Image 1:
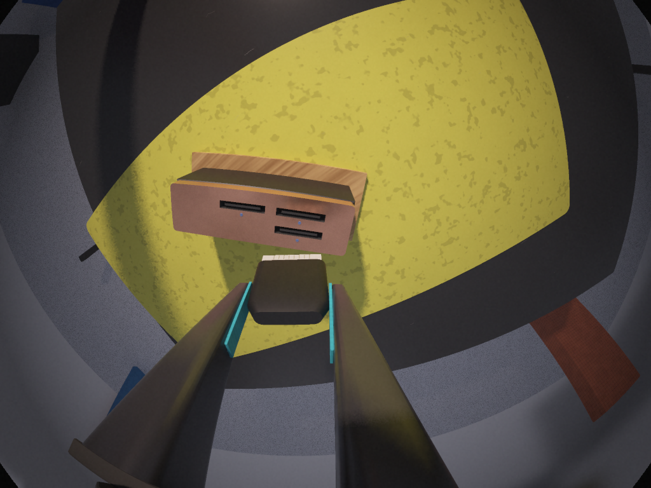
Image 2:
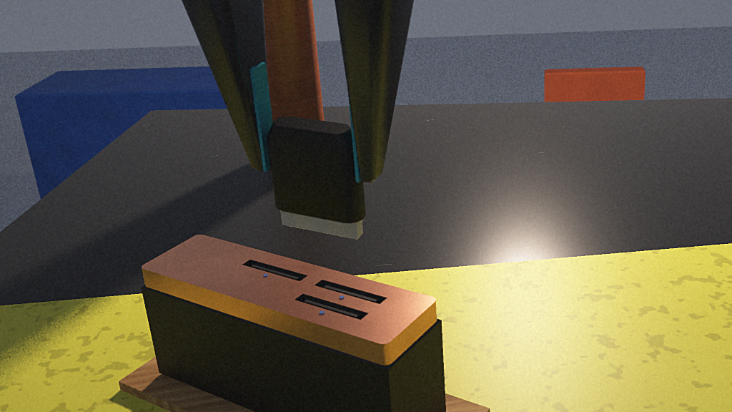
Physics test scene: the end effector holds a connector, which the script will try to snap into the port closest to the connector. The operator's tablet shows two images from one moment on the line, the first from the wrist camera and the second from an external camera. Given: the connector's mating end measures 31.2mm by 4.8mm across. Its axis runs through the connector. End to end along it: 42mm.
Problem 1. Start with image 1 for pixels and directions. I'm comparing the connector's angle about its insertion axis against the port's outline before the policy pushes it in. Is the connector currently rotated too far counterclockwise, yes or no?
Yes.

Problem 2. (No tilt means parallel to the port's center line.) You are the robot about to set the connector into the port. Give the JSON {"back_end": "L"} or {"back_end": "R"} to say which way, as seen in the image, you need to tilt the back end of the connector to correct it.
{"back_end": "L"}

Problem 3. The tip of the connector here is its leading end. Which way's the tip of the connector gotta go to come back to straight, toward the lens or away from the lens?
Away

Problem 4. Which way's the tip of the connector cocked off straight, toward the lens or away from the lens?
Toward

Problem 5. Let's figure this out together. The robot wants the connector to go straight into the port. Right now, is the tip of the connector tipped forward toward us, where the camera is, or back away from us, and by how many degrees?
Forward toward us, 4 degrees.
